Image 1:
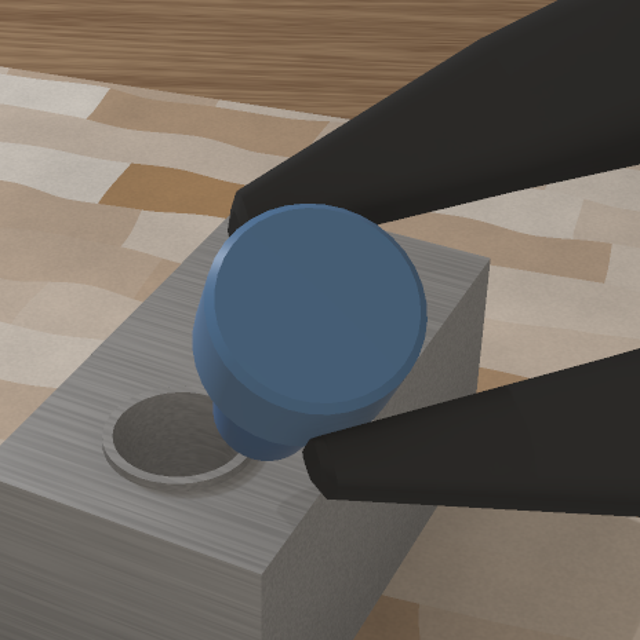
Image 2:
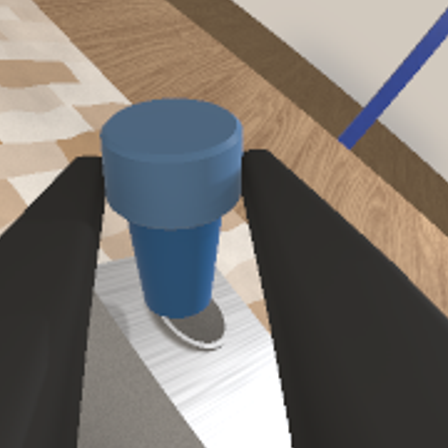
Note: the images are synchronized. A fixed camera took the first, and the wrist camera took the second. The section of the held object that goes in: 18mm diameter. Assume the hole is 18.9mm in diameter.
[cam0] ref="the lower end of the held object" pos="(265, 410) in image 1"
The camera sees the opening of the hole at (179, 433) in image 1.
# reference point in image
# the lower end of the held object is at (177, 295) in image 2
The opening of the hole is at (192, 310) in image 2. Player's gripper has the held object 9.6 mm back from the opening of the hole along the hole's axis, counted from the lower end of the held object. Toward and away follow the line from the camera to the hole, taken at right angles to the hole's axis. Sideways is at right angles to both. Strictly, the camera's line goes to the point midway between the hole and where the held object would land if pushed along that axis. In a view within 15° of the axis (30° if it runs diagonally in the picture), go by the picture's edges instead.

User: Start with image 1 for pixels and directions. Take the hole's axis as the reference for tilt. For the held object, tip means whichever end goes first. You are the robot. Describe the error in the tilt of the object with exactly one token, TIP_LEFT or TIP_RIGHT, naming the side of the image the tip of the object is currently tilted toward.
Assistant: TIP_LEFT
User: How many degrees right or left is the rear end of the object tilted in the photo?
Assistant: 7° right.
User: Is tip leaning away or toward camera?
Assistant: away
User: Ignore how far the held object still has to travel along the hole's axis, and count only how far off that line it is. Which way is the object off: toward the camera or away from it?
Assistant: Toward the camera, 7.2 mm.
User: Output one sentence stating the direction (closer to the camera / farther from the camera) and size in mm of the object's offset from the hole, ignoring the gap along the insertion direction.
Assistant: The object is 7.2 mm closer to the camera.
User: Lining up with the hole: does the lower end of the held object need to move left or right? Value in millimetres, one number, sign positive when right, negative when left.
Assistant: -11.8
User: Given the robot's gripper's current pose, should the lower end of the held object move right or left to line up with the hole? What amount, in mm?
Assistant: left, 11.8 mm
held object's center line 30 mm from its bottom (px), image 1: (303, 333)
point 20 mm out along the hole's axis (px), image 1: (175, 317)
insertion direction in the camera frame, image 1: [0.01, 0.80, 0.61]
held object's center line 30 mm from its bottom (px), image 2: (172, 171)
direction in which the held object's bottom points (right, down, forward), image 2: [0.03, 0.88, 0.48]
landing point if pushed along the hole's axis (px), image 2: (153, 321)
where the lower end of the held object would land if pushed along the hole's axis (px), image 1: (265, 464)
